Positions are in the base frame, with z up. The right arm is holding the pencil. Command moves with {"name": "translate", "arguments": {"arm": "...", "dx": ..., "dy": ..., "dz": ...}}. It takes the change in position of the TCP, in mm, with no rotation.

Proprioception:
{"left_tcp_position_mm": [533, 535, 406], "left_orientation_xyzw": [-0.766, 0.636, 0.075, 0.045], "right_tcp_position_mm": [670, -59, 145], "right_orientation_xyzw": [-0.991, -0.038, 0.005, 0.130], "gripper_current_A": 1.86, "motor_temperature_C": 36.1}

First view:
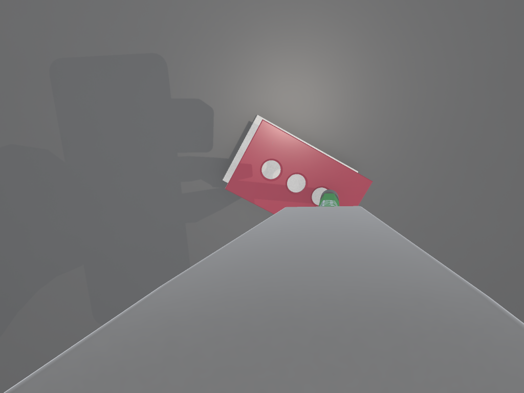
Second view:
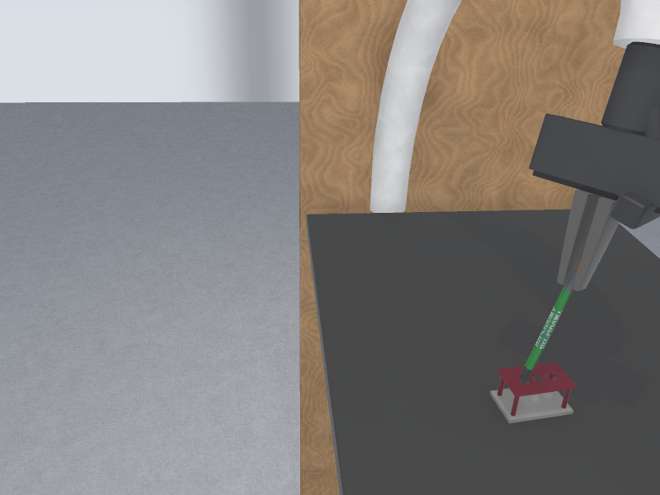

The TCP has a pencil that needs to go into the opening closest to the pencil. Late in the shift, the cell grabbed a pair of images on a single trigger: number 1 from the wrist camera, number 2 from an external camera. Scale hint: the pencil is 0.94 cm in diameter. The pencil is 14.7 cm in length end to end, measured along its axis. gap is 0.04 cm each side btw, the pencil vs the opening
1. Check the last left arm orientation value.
[-0.766, 0.636, 0.075, 0.045]
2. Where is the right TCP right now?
[670, -59, 145]
